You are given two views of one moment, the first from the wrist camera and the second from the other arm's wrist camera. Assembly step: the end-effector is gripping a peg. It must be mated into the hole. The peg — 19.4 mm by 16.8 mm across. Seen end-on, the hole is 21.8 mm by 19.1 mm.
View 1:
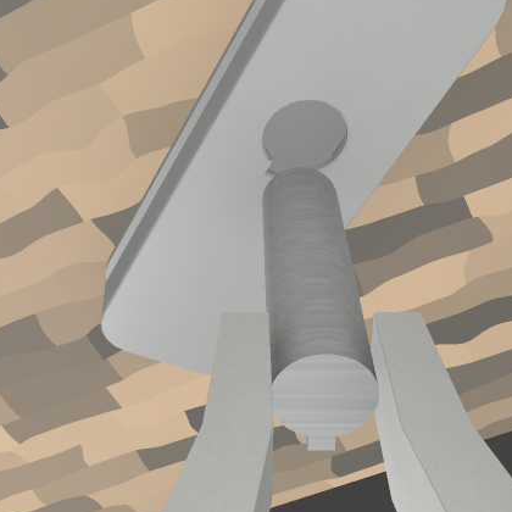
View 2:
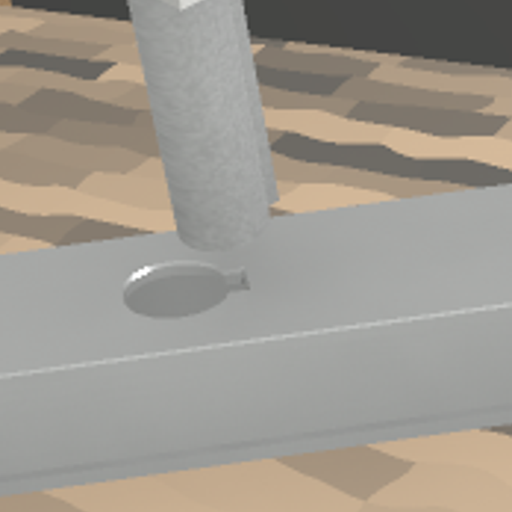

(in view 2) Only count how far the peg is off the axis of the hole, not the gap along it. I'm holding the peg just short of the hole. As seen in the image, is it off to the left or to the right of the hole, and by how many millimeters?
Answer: To the right, 10 mm
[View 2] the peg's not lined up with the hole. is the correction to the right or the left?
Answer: to the left
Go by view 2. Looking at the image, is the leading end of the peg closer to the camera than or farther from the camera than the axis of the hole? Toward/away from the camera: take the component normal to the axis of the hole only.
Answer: Farther
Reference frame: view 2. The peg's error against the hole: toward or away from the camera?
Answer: Away
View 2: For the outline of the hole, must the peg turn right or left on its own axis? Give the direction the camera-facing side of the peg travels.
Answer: Left
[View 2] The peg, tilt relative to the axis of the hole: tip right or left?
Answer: Right
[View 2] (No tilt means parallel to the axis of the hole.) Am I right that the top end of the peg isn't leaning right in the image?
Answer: Yes
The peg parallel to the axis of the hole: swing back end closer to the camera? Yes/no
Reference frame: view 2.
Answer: No
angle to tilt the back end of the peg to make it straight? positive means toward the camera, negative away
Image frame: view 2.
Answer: -8°
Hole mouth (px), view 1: (306,138)
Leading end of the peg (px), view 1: (299,200)
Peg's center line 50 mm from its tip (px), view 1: (318,347)
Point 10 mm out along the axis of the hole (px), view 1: (312,163)
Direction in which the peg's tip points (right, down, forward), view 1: [0.00, -0.45, 0.89]
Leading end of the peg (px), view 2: (223,223)
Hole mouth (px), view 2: (176,288)
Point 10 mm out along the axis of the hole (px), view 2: (169,237)
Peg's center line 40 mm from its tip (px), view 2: (183,25)
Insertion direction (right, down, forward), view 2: [0.12, 0.96, 0.24]
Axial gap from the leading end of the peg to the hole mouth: 10 mm
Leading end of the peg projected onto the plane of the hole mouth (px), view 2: (229,273)
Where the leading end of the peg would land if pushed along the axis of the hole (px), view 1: (294,175)
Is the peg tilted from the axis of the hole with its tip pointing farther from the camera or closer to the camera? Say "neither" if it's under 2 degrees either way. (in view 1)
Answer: Farther
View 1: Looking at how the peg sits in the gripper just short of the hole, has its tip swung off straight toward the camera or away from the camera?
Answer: Its tip has swung 8° away from the camera.
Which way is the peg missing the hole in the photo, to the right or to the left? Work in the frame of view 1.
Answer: It's missing it to the left.
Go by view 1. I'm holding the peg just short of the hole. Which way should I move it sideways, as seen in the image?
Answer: Right.
